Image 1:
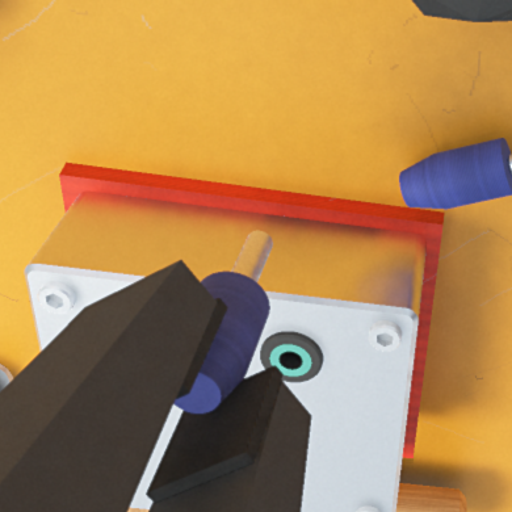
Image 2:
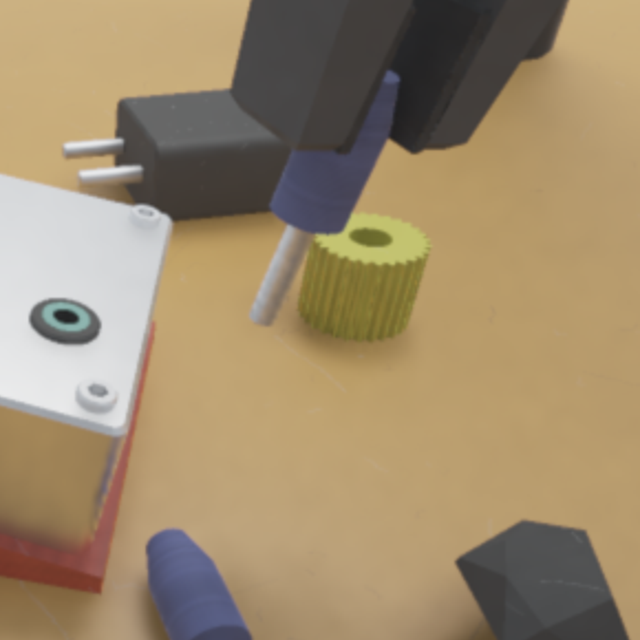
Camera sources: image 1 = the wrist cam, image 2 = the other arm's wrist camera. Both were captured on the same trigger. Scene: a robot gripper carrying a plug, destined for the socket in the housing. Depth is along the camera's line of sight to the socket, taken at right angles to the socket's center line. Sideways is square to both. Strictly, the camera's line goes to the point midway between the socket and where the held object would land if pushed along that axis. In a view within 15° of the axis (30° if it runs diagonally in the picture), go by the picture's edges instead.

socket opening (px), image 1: (290, 360)
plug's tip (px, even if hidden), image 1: (260, 239)
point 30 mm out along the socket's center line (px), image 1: (257, 481)
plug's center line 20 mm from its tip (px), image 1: (229, 310)
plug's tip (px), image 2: (260, 321)
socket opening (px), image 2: (66, 316)
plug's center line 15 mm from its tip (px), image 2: (299, 234)
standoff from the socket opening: 5 mm
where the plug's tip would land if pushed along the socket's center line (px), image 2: (249, 349)
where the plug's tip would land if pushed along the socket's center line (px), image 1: (267, 222)
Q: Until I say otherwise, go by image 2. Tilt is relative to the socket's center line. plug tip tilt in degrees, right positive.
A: -1.8
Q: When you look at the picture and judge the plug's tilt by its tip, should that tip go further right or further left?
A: The tip should go further right.
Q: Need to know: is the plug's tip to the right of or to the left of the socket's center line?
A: right
